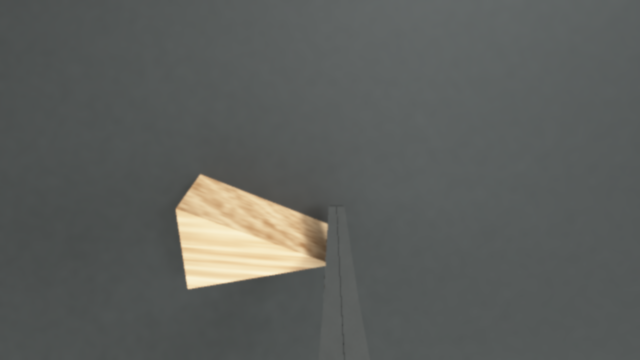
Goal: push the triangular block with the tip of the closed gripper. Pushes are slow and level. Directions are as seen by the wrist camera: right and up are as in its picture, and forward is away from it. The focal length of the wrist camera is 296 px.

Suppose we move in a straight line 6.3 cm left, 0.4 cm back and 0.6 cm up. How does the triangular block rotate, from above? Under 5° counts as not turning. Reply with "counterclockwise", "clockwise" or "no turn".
counterclockwise

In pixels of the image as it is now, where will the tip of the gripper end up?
[200, 196]

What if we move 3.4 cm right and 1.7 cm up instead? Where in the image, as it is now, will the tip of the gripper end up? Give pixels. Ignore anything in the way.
[405, 174]

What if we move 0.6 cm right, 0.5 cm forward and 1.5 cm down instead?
[348, 239]

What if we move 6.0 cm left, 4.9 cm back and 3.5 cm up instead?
[153, 113]

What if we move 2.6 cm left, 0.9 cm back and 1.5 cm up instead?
[278, 178]
